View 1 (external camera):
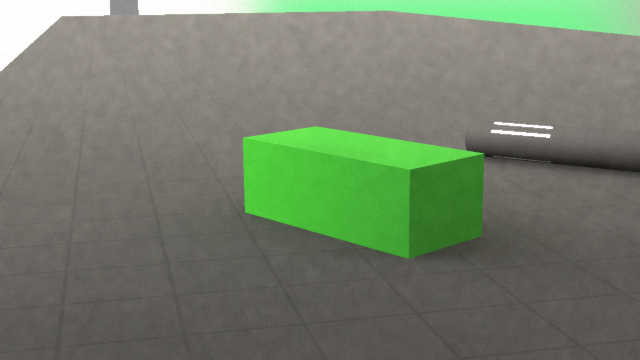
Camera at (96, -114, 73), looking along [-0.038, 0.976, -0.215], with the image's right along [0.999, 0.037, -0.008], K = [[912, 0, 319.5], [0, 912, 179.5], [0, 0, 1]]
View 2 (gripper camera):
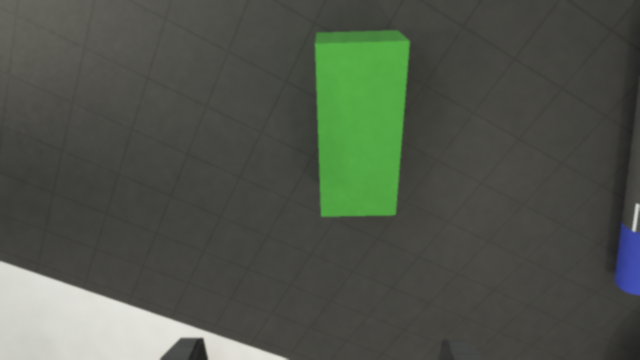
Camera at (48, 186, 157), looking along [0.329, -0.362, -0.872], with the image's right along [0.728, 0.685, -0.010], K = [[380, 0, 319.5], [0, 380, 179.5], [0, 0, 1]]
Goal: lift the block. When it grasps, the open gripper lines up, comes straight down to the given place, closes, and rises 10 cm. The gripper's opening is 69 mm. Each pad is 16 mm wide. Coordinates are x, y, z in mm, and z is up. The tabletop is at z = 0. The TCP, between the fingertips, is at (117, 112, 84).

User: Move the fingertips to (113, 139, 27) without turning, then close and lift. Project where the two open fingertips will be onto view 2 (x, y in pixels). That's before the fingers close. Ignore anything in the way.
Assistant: (274, 192) and (446, 193)

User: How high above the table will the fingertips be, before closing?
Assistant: 27 mm

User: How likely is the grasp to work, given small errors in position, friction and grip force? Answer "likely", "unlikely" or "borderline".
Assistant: unlikely
